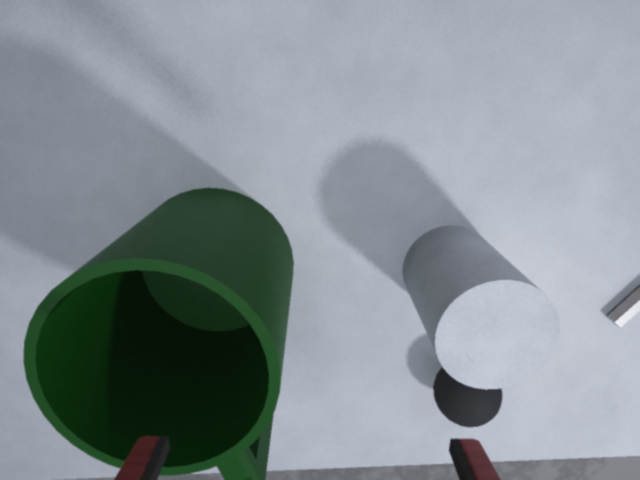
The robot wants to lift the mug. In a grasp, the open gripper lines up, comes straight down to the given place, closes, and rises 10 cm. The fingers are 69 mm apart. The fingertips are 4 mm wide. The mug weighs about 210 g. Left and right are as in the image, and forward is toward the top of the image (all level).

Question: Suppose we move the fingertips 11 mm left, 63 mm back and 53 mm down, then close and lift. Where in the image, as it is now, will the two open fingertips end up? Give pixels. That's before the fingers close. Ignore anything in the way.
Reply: (197, 469) and (369, 470)

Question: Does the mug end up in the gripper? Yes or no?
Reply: No
